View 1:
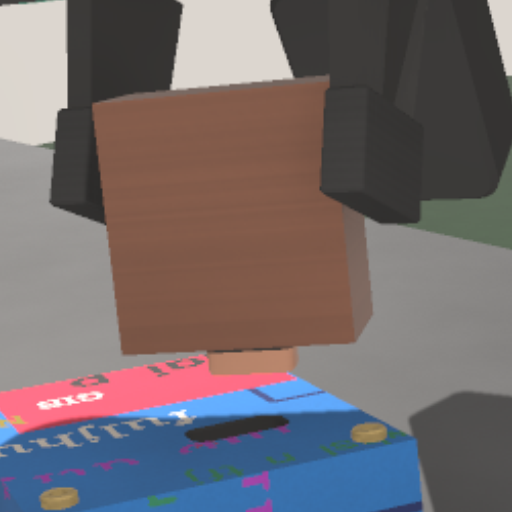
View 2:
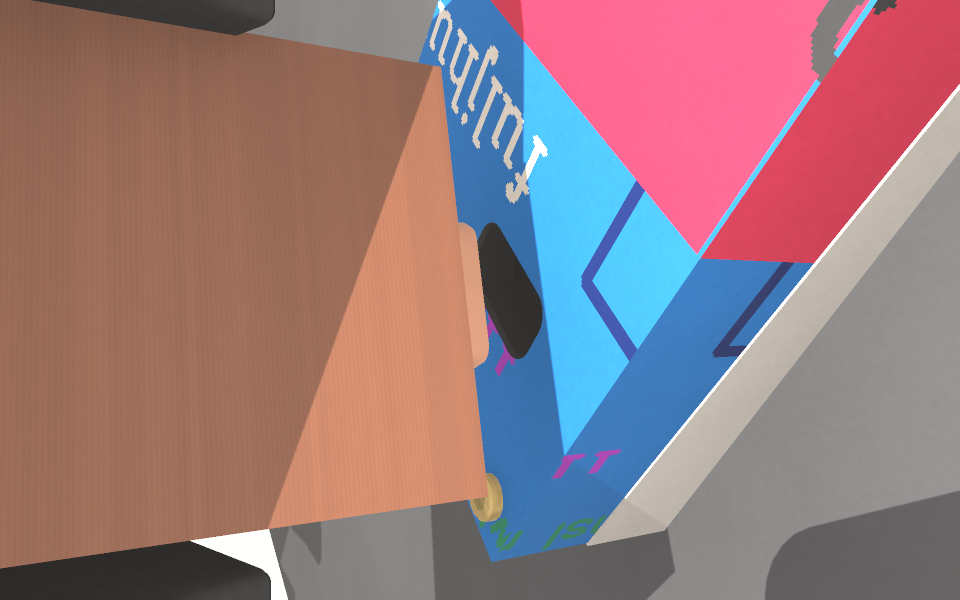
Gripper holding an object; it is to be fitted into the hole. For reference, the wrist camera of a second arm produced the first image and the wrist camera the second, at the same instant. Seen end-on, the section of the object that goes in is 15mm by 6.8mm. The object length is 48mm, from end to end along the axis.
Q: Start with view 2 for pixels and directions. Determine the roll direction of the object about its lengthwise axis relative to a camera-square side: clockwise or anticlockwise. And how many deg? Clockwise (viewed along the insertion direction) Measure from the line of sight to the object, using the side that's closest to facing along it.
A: anticlockwise, 14°

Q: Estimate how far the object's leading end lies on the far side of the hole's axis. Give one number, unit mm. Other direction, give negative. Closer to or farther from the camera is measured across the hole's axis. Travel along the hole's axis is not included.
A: -6.5
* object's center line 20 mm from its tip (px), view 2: (273, 296)
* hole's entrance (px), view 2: (503, 288)
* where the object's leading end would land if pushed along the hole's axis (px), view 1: (259, 416)
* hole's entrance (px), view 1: (236, 427)
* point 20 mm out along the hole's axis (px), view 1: (224, 310)
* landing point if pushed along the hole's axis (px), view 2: (534, 297)

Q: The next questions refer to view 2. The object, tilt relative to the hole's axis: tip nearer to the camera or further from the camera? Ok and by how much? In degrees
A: 0°

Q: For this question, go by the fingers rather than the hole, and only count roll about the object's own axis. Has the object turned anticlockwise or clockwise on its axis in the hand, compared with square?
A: anticlockwise
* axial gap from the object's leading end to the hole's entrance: 8.3 mm

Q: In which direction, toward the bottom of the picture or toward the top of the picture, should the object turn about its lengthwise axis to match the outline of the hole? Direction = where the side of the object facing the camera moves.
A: up

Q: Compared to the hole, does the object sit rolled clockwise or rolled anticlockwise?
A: clockwise
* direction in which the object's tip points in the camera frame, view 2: [0.87, 0.01, 0.50]
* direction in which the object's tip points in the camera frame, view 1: [0.11, 0.98, 0.14]
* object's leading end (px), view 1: (254, 369)
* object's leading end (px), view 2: (467, 297)

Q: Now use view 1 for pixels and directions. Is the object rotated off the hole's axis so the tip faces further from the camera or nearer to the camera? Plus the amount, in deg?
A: 0°
